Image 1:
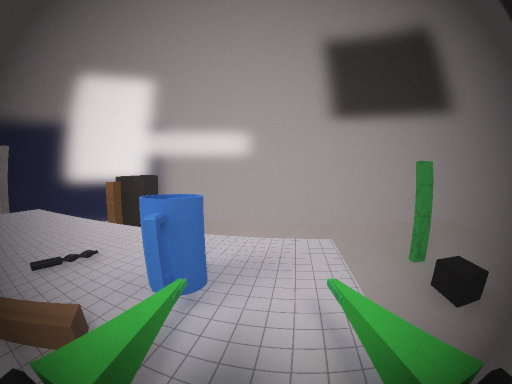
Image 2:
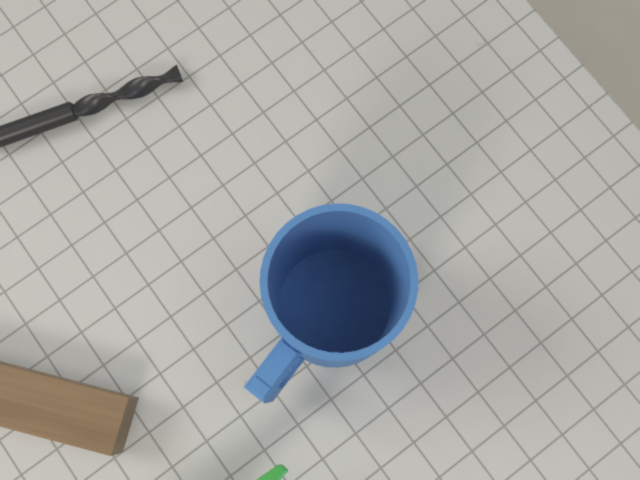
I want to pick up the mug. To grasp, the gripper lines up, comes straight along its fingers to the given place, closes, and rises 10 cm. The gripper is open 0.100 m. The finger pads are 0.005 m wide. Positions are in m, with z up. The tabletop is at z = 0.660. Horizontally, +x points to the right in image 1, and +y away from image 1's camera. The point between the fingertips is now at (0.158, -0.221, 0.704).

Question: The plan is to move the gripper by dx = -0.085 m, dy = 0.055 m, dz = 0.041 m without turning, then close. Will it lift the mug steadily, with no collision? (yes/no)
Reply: yes

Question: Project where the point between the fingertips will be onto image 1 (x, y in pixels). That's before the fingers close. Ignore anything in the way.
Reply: (168, 212)

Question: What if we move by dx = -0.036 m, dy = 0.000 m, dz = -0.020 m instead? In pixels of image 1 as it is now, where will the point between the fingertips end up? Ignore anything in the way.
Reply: (207, 306)

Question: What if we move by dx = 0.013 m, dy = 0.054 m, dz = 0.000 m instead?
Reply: (271, 257)
